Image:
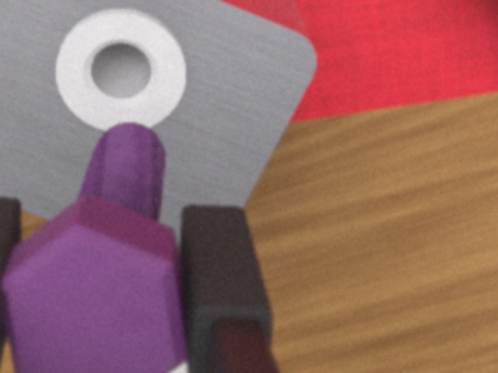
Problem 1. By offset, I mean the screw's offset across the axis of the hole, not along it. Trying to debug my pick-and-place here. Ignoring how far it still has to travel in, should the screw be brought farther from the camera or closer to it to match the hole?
Farther

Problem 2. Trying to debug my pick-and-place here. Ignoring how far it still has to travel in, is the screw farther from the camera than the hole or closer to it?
Closer

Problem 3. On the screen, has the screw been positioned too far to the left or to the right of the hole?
It has been positioned too far to the right.

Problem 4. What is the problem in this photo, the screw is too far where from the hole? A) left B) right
B

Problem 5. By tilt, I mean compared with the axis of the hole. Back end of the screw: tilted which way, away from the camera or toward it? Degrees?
Toward the camera, 11°

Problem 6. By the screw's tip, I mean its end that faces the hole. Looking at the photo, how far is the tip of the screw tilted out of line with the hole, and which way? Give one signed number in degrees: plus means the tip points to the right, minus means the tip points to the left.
3°
